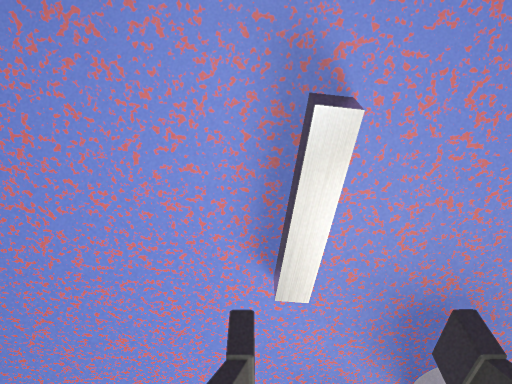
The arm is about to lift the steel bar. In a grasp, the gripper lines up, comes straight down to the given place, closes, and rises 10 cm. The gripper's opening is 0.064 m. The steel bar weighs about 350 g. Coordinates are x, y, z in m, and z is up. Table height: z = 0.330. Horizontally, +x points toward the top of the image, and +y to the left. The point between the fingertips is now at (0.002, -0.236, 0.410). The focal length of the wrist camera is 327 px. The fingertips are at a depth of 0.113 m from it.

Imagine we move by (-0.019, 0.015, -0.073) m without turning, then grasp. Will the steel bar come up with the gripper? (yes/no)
yes

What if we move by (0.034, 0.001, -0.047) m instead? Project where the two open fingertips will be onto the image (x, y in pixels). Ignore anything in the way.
(253, 179) and (410, 178)

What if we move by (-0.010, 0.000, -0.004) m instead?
(254, 339) and (426, 339)

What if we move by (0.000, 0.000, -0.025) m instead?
(255, 278) and (411, 277)

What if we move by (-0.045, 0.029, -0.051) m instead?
(202, 300) and (318, 299)
